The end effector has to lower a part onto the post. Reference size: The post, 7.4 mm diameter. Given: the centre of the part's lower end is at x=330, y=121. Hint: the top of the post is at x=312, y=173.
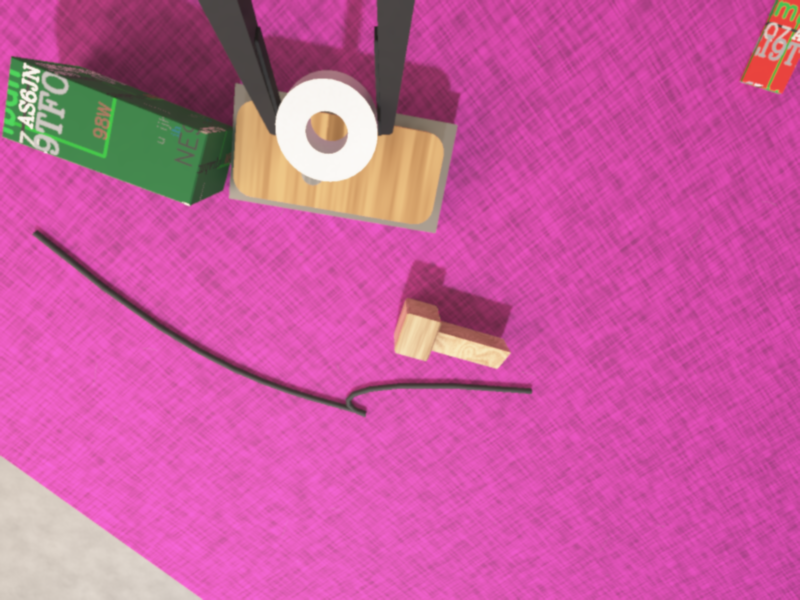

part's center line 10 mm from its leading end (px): x=327, y=131
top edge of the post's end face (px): x=312, y=162
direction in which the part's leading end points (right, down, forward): [-0.02, -0.57, 0.82]
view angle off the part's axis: 15.9°
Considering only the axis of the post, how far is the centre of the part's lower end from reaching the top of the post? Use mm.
Hard to tell when looking along the axis: about 20 to 38 mm. A side view would help.
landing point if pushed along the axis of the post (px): x=339, y=119
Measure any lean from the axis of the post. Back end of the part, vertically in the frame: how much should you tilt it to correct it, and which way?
13.9°, up
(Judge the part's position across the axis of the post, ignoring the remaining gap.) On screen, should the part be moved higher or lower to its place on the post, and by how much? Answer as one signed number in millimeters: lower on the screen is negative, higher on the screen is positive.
-16.7 mm
